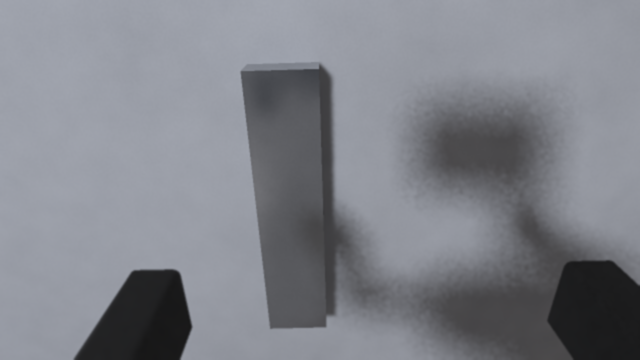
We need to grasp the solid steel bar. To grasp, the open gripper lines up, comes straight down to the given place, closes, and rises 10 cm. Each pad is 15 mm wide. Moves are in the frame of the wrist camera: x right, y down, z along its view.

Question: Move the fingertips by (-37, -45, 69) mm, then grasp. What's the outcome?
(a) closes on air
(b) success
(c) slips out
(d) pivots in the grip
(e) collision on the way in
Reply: a
